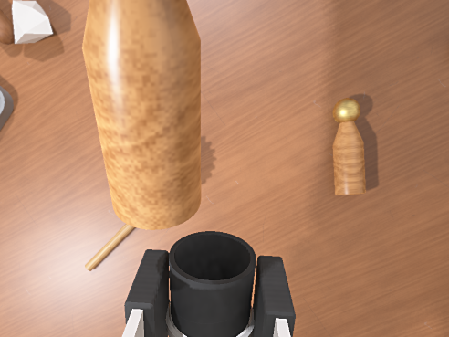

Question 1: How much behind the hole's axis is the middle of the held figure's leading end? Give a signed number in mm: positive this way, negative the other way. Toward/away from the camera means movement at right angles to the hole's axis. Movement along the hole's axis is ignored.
-5.7

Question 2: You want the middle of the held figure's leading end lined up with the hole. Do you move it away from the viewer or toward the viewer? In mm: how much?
5.7 mm away

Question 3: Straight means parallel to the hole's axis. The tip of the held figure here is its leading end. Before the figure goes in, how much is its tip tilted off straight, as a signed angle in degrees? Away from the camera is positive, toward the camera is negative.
+9°

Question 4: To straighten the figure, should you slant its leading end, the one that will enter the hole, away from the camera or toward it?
toward

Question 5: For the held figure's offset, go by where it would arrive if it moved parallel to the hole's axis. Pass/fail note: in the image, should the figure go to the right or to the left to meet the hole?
To the right

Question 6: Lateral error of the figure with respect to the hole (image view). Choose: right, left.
Left
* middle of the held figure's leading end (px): [157, 201]
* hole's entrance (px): [212, 255]
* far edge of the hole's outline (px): [210, 233]
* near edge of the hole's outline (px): [214, 280]
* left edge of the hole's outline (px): [174, 255]
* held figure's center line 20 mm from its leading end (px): [148, 111]
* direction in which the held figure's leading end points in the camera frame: [0.02, 0.75, 0.66]
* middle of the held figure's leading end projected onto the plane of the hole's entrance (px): [160, 270]
